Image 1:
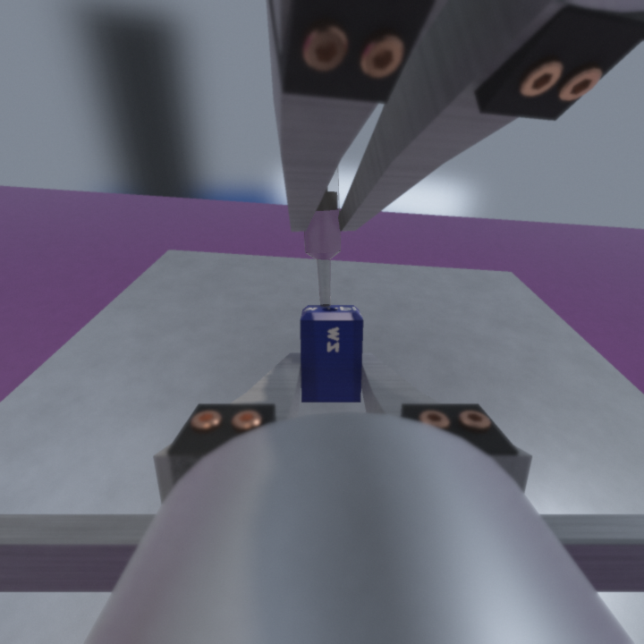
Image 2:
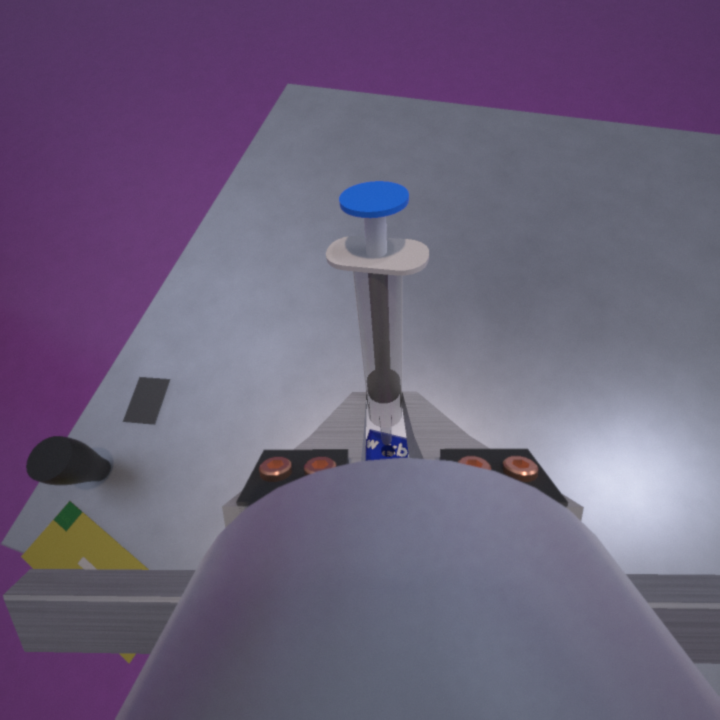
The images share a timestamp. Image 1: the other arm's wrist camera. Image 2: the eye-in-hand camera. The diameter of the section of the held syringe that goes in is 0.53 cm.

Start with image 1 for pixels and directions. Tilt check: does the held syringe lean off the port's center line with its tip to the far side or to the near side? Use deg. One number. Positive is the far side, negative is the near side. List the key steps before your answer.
If it were straight, the held syringe would be seen about 77° from end-on
It's seen about 77° from end-on
Its tail end leans 77 - 77 = 0°
So: 0
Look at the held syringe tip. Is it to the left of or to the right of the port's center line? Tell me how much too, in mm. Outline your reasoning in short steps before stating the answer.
Tip at [325, 305], port at [329, 309]
Gap along the axis ≈ 0.7 mm
Pushed straight in, it lands at [325, 307]
Its miss has a component of 4.4 px left
Scale that way ≈ 2.52 px/mm
Offset = 4.4 / 2.52 = 1.7 mm
So: left, 1.7 mm
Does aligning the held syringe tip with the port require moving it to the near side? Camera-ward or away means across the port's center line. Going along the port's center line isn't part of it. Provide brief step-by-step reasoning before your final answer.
Image 1: tip at [325, 305], port at [329, 309]
Image 2: tip at [386, 440], port at [387, 450]
Let g be the gap along the axis, d the offset away from image 1's camera, and s the offset to the right in image 1
s ≈ -1.8 mm
In image 1 it looks 1.7 mm out along the axis: 0.97 g + 0.23 d = 1.7
In image 2 it looks 4.4 mm out along the axis: 0.49 g + 0.85 d - 0.19 s = 4.4
Solving: g = 0.7 mm, d = 4.4 mm
So: yes
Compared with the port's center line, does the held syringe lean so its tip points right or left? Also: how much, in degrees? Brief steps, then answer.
Tip at [325, 305]
30 mm back along its center line: [322, 227]
If it were straight, that would be at [325, 227]
The difference has a component of 3.7 px left
At about 2.65 px/mm, that's 3.7 / 2.65 = 1.4 mm
Its tail end leans asin(1.4 / 30) = 3° that way, so its tip points right
So: right, 3°
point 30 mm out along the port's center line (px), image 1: [330, 229]
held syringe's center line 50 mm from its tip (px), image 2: [382, 366]
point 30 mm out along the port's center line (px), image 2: [389, 411]
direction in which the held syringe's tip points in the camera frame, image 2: [0.08, 0.68, 0.73]
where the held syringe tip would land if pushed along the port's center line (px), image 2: [386, 441]
